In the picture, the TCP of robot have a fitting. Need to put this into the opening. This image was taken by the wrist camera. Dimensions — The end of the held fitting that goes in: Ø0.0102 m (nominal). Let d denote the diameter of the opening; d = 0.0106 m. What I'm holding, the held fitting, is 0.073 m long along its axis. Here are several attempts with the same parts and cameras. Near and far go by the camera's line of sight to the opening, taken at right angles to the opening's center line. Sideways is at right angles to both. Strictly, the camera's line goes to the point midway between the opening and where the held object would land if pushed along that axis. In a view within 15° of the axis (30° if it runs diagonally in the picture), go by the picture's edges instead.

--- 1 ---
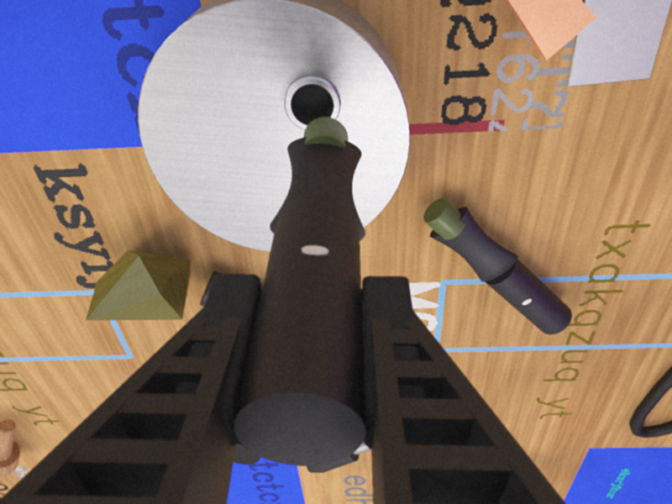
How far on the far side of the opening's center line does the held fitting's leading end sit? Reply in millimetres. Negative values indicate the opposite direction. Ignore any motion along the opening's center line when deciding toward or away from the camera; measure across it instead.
0.6
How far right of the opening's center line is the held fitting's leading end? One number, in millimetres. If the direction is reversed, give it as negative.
4.1
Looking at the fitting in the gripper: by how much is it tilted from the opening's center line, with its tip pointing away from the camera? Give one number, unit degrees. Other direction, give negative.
0
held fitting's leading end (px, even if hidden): (325, 137)
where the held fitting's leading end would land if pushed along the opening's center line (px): (328, 110)
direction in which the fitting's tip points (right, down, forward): [0.02, -0.62, 0.79]

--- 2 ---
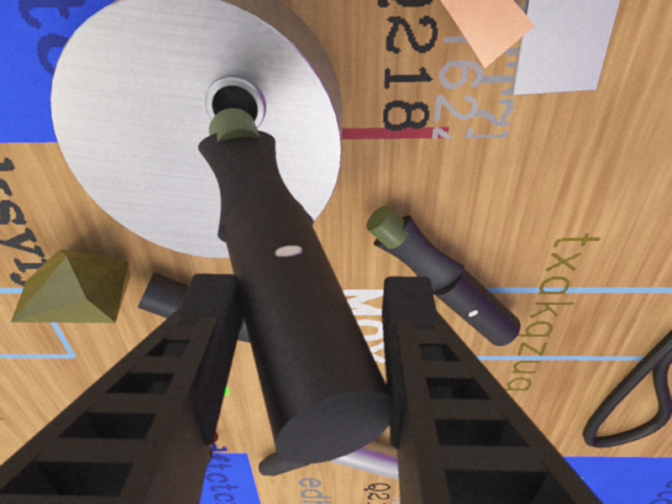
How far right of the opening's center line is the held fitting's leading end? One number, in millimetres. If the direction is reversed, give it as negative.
1.4
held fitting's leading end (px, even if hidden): (232, 129)
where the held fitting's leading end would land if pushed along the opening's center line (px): (241, 108)
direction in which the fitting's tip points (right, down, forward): [-0.31, -0.63, 0.71]

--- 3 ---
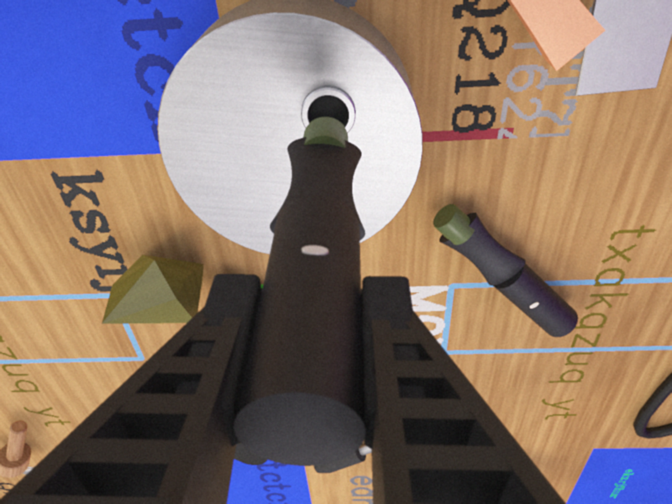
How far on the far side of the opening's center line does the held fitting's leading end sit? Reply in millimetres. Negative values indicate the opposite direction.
-2.1
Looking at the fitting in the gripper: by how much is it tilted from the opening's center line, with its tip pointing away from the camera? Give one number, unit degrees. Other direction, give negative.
0
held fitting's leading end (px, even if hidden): (325, 137)
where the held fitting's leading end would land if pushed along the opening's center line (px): (328, 107)
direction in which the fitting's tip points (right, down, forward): [0.02, -0.62, 0.79]

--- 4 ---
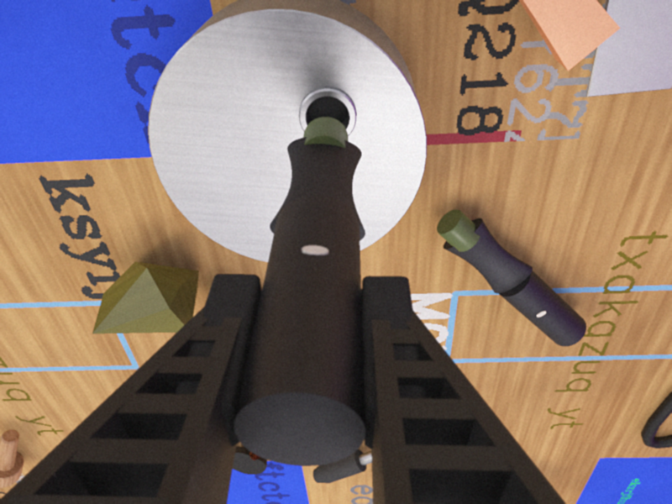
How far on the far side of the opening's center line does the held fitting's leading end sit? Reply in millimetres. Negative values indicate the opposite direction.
0.0
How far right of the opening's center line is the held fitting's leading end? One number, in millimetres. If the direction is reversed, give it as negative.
0.0
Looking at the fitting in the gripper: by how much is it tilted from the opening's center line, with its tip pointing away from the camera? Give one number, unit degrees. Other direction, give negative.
0
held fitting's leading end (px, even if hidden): (325, 137)
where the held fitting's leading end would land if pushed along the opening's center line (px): (327, 118)
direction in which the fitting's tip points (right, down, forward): [0.02, -0.62, 0.79]

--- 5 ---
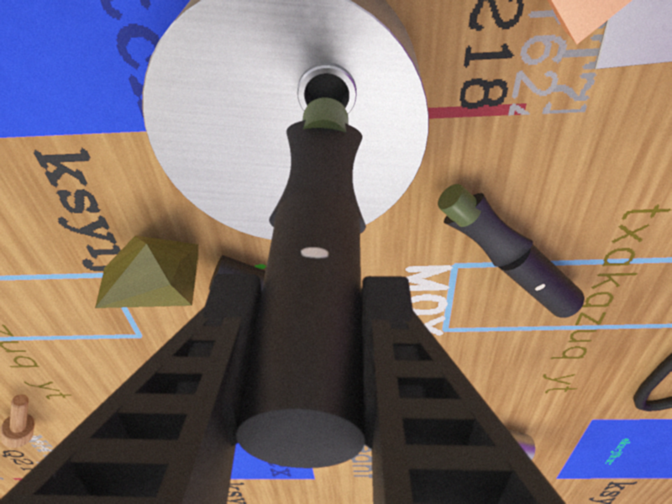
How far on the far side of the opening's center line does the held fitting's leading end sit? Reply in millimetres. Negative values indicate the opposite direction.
0.0
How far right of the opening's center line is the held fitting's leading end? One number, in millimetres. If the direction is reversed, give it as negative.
0.2
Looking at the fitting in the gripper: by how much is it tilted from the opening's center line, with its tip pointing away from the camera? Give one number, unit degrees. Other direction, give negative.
0
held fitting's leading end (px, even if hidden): (325, 118)
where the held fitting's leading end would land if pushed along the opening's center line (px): (327, 95)
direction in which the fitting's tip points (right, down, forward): [0.02, -0.68, 0.73]

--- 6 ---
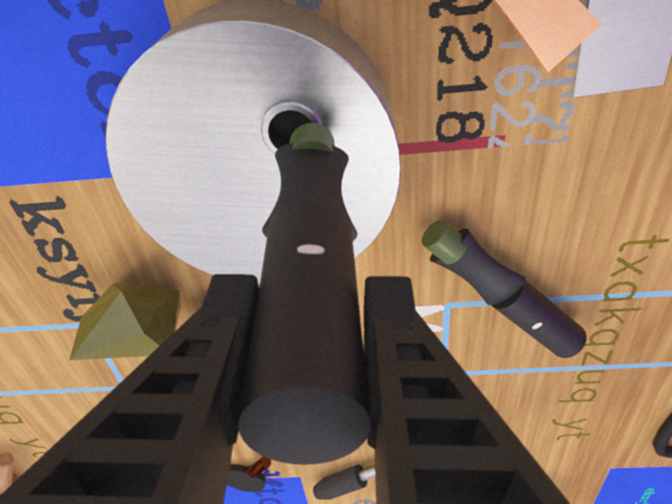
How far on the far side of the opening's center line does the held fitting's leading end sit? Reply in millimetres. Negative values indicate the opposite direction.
0.4
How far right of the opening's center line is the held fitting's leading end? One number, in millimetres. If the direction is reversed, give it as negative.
5.1
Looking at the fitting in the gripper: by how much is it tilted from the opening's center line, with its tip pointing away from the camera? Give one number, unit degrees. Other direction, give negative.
2
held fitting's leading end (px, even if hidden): (312, 143)
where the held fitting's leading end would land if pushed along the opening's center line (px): (313, 139)
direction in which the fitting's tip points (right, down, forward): [-0.03, -0.59, 0.80]

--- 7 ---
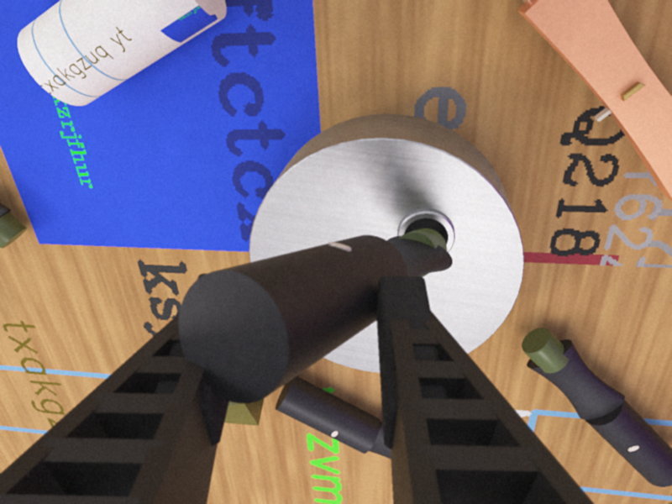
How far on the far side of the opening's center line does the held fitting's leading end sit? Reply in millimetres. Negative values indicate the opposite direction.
0.0
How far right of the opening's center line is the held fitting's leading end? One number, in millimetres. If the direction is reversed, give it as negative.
0.1
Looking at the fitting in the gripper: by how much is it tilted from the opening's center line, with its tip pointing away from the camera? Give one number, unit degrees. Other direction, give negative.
22
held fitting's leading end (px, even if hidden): (426, 249)
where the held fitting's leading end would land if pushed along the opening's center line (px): (426, 238)
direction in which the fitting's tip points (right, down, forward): [0.44, -0.13, 0.89]
